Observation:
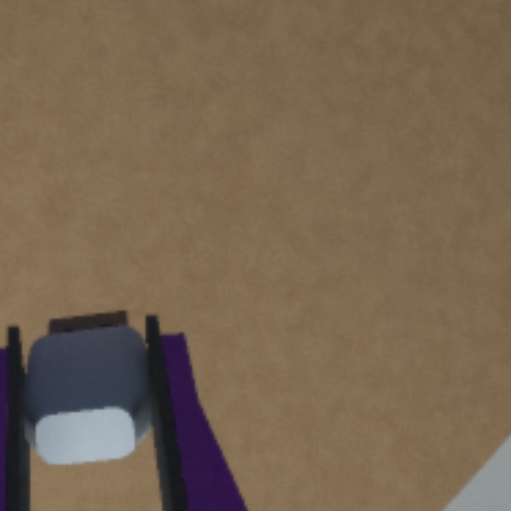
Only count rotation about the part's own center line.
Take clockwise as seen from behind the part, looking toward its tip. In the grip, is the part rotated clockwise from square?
No
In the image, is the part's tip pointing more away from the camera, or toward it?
Away
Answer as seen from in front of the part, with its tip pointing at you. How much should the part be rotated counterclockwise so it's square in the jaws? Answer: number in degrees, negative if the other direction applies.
4
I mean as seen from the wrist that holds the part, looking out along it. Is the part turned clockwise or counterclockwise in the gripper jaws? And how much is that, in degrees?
Counterclockwise, 4°
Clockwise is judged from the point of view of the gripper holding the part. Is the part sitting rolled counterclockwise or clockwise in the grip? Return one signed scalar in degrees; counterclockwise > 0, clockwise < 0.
4
